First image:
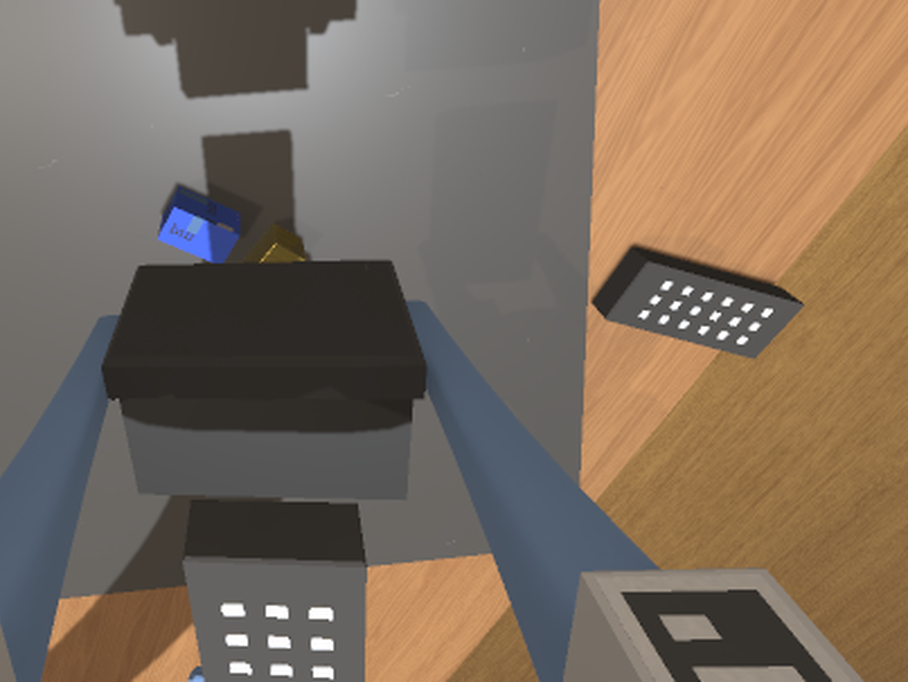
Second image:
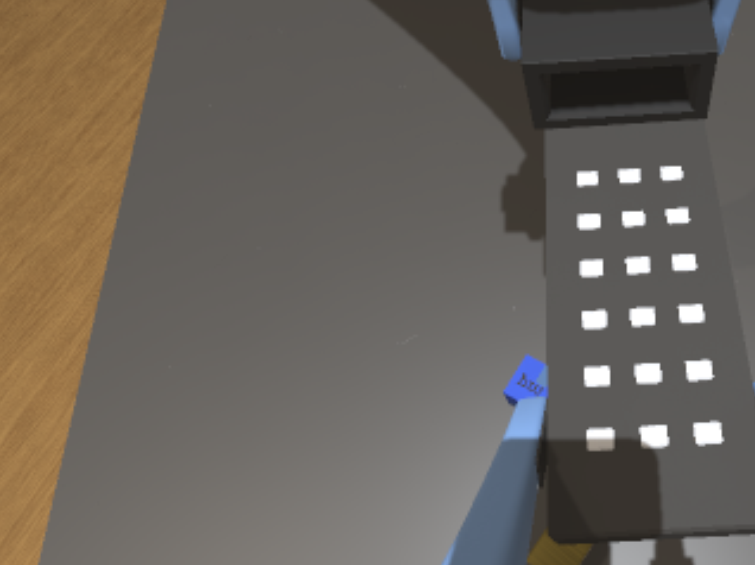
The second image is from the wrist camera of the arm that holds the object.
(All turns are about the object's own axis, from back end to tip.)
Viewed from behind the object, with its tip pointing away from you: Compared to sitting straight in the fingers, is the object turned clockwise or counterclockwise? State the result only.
Clockwise
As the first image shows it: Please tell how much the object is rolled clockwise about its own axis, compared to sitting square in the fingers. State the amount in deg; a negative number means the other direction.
-3
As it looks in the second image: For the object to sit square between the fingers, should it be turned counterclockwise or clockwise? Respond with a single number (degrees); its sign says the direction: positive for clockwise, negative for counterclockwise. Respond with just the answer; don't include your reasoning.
-3
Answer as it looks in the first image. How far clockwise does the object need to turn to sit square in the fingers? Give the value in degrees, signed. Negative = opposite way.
3
